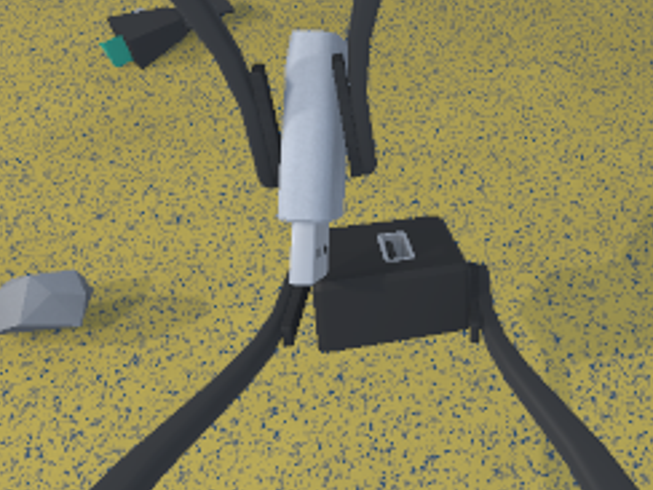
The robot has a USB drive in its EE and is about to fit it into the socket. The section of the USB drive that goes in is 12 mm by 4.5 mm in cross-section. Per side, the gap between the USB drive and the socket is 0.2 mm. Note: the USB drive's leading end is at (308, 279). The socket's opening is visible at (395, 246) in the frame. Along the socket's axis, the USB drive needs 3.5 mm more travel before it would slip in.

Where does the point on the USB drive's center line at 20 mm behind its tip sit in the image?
(314, 178)

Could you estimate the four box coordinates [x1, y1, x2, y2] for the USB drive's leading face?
[288, 274, 327, 285]

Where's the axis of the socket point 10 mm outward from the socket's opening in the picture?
(393, 205)

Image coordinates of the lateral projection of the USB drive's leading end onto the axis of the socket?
(394, 232)

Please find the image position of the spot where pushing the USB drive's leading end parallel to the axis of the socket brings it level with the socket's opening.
(310, 295)

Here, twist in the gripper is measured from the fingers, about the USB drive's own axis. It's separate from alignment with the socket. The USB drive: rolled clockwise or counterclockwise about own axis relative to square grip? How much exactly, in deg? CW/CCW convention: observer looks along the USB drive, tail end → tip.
8.8° clockwise

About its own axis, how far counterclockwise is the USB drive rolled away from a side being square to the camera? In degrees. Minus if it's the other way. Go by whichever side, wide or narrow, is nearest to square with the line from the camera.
-14.3

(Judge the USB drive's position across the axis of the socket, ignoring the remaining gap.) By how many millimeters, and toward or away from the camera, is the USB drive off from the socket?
18 mm toward the camera.

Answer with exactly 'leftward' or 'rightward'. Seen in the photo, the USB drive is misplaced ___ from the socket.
leftward

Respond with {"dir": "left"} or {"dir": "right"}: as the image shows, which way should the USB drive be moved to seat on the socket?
{"dir": "right"}

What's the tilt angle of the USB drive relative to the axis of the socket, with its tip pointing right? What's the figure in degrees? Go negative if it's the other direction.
-7.2

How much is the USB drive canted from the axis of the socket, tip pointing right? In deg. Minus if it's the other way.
-7.2

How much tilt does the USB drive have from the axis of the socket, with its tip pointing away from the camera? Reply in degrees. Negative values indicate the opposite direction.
-18.6

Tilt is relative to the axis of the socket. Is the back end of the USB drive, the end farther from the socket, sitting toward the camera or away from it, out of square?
Away from it

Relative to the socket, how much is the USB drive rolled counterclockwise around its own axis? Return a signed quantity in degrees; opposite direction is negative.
-17.0
